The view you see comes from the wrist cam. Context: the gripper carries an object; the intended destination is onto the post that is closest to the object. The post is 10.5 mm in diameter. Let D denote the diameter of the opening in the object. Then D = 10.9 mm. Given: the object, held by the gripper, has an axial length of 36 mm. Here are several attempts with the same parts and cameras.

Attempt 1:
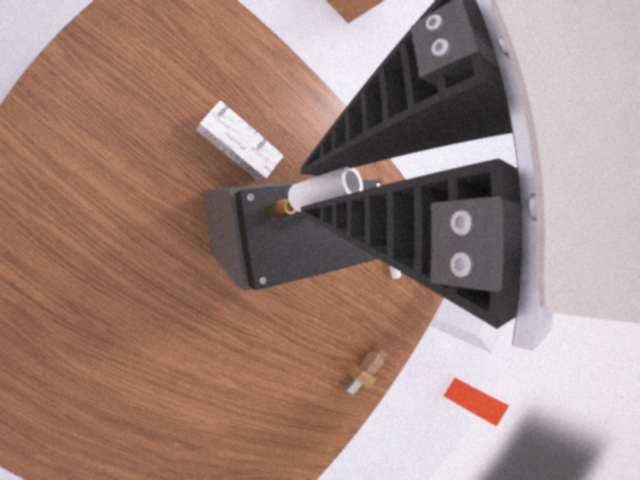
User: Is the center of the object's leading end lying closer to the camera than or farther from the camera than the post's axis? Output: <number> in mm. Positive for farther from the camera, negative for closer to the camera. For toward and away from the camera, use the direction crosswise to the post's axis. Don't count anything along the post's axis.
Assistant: 1.0
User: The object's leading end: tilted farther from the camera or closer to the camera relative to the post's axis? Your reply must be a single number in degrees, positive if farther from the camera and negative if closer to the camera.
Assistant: -17
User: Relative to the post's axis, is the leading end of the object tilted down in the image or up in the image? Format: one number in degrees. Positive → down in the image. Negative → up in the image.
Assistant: 2
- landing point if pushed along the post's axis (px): (290, 200)
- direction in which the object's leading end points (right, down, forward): [-0.71, 0.11, 0.70]

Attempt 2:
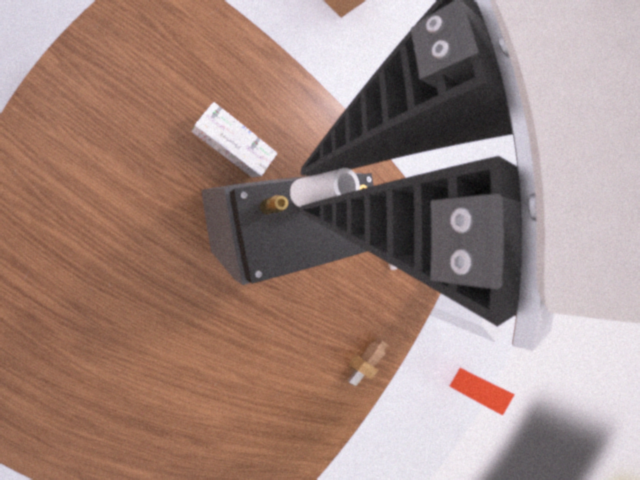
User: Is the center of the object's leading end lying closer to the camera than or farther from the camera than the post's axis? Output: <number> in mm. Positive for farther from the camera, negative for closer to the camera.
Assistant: 4.6
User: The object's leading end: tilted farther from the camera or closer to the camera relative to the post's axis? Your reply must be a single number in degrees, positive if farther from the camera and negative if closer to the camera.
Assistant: -6
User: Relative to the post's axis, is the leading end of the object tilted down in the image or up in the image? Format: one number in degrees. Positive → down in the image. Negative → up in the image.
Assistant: -3
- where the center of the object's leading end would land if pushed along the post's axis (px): (287, 197)
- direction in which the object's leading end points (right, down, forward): [-0.58, -0.02, 0.82]

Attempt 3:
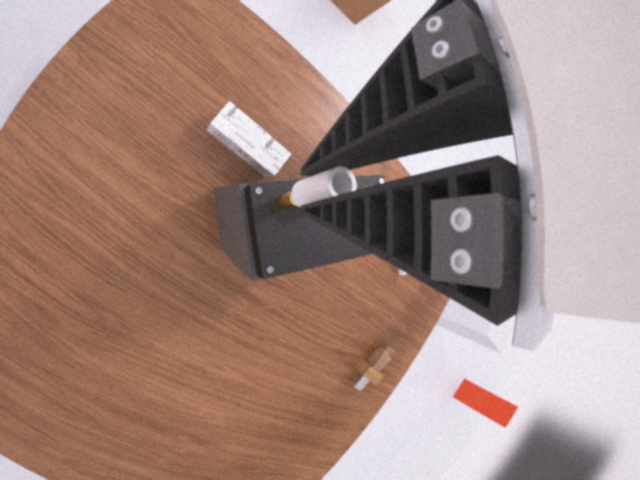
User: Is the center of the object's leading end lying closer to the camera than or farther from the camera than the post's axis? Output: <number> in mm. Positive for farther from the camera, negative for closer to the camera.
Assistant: -3.0
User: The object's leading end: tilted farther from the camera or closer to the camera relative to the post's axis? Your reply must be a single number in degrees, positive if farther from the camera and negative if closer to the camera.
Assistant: -2
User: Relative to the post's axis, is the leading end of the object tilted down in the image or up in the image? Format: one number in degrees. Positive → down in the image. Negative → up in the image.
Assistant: -1
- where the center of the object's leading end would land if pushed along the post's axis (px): (291, 198)
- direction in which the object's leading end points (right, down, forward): [-0.49, 0.00, 0.87]

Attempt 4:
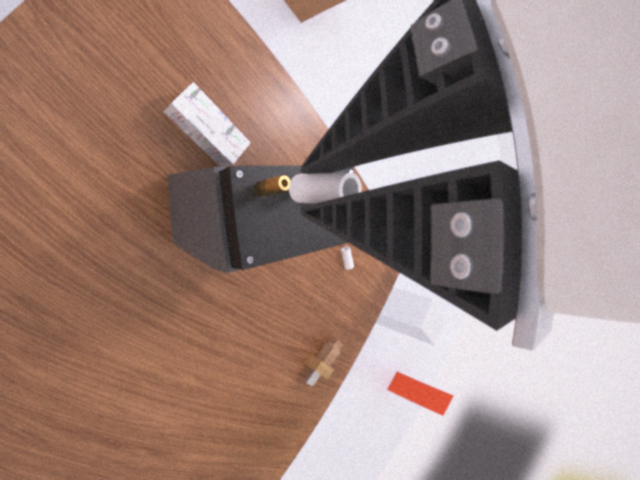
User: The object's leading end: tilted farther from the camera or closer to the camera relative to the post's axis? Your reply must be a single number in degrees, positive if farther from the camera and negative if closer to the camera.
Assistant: 3
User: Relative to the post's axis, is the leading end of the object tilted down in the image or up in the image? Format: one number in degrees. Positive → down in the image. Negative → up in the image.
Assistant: -8
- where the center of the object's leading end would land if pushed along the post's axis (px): (285, 191)
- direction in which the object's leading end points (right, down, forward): [-0.66, -0.14, 0.74]

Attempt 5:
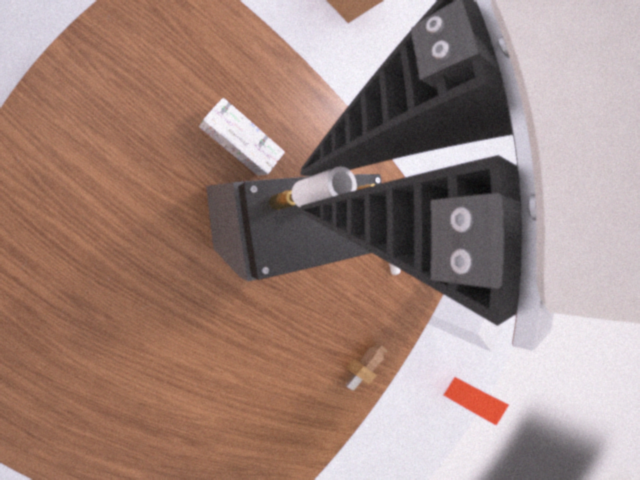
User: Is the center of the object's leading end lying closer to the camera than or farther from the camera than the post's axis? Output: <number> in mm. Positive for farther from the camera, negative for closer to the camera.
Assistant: -0.1
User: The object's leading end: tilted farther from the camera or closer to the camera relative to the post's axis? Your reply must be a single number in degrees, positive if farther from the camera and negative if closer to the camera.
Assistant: 0
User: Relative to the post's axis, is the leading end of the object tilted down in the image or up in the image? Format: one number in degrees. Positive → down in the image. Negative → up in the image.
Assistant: 0
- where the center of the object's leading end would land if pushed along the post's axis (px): (292, 197)
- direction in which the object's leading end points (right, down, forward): [-0.49, 0.00, 0.87]

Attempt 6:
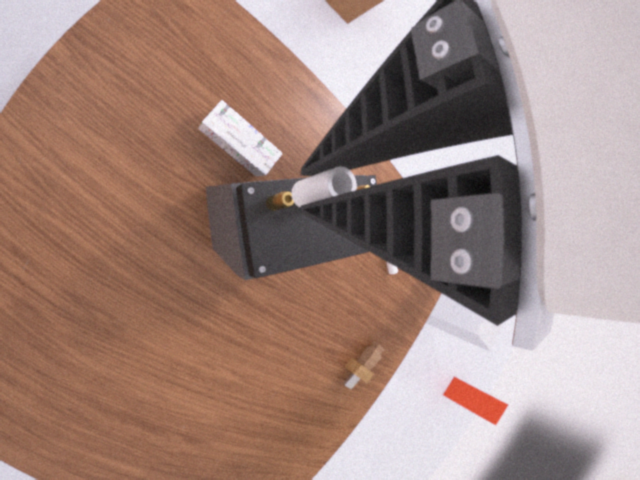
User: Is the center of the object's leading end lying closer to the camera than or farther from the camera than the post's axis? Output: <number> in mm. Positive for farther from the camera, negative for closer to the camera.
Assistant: 0.0
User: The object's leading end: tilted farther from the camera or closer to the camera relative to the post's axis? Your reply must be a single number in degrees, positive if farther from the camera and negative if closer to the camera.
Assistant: 0
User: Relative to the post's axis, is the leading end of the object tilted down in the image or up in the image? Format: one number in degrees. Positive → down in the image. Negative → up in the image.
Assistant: 0
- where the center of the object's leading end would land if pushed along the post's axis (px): (288, 198)
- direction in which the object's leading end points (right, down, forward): [-0.49, 0.00, 0.87]
